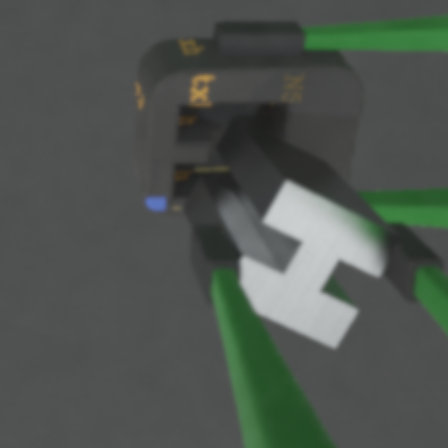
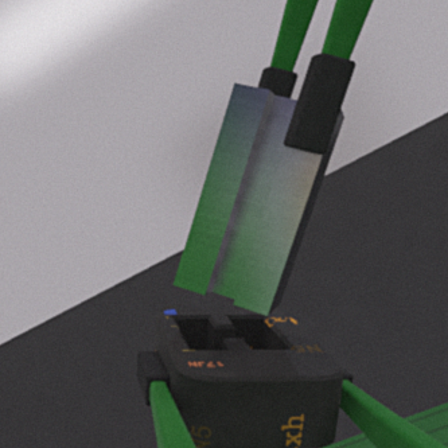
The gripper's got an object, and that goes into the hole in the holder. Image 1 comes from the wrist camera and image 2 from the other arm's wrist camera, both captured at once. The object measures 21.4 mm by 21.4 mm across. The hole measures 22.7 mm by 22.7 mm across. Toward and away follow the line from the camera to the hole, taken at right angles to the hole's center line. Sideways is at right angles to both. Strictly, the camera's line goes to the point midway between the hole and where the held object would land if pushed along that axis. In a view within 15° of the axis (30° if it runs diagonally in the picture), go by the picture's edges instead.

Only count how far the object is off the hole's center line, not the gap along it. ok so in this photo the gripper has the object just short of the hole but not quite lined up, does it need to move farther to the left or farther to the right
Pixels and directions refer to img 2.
farther to the right
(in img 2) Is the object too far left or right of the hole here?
left
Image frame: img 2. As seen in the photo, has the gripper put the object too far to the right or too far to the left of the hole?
It has put it too far to the left.
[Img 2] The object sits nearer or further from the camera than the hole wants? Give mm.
Nearer, 3.0 mm.
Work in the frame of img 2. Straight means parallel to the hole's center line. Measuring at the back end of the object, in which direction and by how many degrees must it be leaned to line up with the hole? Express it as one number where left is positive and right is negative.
+13°
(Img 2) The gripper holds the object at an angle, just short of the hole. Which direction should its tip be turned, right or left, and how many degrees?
Right, 13 degrees
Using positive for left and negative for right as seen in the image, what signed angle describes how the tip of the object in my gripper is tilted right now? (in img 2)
13°
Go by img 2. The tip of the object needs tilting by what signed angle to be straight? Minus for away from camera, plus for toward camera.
-8°
